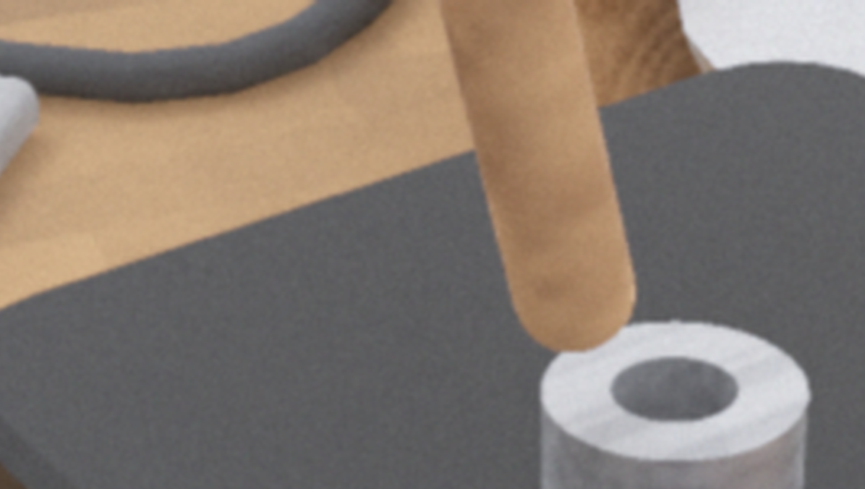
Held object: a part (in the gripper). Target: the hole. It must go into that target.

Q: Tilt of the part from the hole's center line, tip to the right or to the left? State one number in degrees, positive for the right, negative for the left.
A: 11
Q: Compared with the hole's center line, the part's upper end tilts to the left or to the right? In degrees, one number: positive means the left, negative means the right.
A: 11
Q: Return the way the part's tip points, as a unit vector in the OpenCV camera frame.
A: [0.21, 0.74, 0.63]
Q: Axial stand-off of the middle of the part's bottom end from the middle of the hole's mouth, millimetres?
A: 4 mm
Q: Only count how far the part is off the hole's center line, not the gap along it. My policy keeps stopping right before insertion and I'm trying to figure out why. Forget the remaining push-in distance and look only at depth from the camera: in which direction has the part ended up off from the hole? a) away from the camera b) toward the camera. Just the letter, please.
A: b
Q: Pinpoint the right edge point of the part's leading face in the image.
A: [612, 338]
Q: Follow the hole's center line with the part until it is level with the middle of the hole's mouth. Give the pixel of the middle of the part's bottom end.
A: [585, 399]
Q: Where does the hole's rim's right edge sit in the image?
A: [739, 389]
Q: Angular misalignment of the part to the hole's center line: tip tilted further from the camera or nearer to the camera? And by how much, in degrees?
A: further, 2 deg
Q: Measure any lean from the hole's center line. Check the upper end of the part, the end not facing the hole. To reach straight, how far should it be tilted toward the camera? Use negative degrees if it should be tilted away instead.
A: -2°
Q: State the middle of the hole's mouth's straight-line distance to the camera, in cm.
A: 15.9 cm
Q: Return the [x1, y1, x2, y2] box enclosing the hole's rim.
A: [609, 356, 739, 423]
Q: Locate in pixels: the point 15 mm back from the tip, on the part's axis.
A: [528, 101]
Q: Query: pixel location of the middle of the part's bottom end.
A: [585, 342]
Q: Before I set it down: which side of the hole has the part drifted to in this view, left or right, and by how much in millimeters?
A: Left, 5 millimeters
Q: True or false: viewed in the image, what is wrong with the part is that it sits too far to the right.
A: False
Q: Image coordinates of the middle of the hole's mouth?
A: [674, 389]
